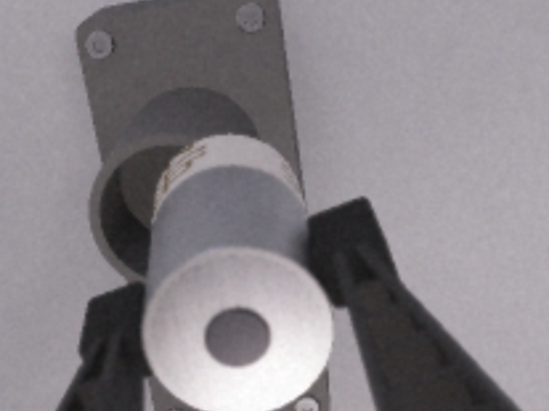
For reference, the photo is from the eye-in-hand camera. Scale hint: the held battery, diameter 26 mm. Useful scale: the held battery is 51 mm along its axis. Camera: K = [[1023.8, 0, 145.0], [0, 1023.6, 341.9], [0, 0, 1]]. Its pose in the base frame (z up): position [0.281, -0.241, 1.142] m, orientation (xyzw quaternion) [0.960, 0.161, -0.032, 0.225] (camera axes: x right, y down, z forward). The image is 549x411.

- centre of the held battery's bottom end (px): [227, 205]
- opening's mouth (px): [170, 216]
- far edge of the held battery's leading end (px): [207, 269]
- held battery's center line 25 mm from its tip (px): [231, 261]
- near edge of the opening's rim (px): [189, 147]
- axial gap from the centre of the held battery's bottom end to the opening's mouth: 7.4 mm
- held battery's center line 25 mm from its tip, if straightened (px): [217, 253]
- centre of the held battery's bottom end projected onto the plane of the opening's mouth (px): [230, 193]

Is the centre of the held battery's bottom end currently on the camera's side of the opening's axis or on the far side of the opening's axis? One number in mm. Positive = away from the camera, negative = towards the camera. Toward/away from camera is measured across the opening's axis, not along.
-7.5

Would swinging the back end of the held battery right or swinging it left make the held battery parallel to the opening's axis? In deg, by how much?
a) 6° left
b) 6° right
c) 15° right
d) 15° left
a

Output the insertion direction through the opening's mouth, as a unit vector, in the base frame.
[0.00, 0.00, -1.00]

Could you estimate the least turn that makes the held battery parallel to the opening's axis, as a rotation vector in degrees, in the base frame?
[-1, -6, 0]

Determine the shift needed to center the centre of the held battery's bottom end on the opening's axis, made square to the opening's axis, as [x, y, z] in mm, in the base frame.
[-9.1, -8.0, 0.0]
